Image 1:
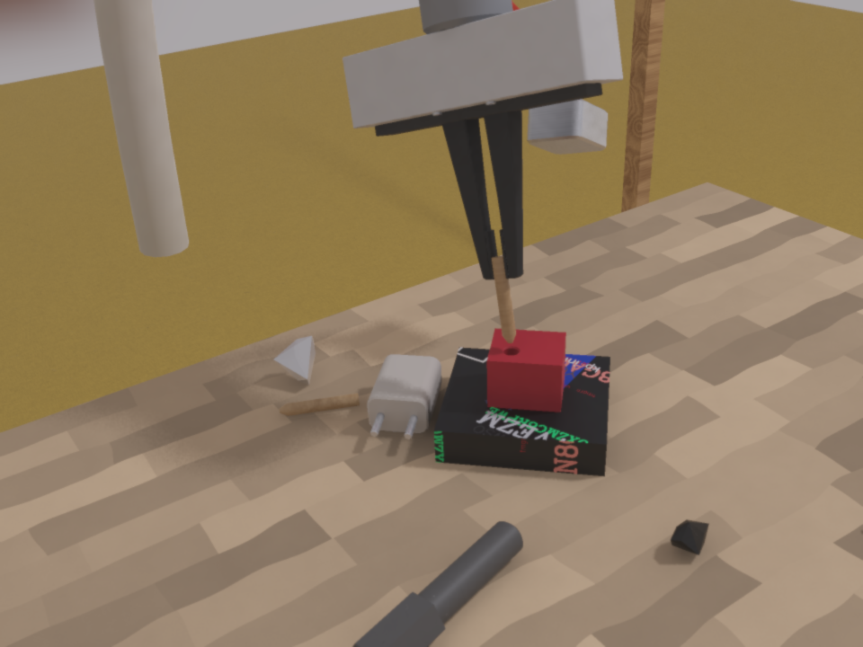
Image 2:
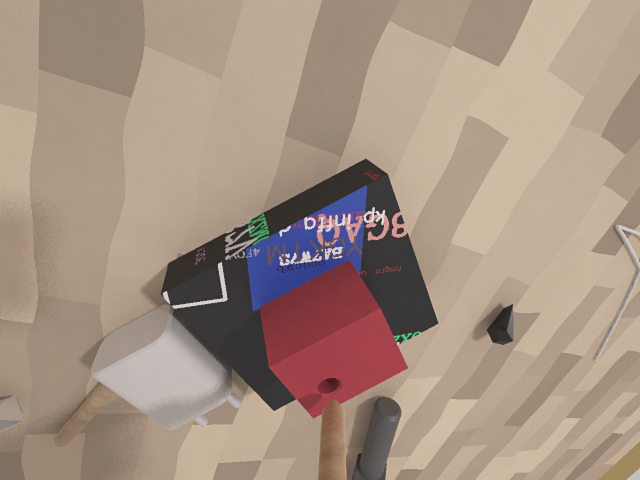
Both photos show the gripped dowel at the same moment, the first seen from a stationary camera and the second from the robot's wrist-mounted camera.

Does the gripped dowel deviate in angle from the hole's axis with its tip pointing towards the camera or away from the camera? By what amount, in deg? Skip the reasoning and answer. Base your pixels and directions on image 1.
21° towards
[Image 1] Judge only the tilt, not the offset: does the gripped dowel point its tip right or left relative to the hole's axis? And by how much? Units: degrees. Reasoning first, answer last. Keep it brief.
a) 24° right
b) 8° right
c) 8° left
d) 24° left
Tip at (510, 342)
30 mm back along its center line: (502, 288)
If it were straight, that would be at (510, 293)
The difference has a component of 7.7 px left
At about 1.9 px/mm, that's 7.7 / 1.9 = 4.1 mm
Its rear end leans asin(4.1 / 30) = 8° that way, so its tip points right
Answer: b
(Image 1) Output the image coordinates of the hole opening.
(511, 350)
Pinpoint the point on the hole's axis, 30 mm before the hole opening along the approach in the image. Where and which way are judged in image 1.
(511, 302)
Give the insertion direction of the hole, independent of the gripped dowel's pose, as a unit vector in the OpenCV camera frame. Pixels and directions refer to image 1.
[0.04, 0.86, 0.50]
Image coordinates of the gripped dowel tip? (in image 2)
(333, 402)
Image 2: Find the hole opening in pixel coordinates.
(329, 387)
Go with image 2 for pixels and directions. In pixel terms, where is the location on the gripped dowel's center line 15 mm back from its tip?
(332, 439)
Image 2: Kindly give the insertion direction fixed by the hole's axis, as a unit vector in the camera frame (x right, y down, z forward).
[-0.25, -0.47, 0.85]
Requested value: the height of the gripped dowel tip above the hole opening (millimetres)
5.5
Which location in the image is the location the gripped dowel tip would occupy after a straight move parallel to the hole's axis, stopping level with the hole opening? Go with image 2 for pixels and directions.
(329, 389)
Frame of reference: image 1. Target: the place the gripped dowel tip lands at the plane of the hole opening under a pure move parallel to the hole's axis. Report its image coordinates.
(510, 351)
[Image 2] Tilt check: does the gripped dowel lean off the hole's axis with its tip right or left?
right
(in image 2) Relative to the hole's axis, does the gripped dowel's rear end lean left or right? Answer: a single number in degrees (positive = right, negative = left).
-14
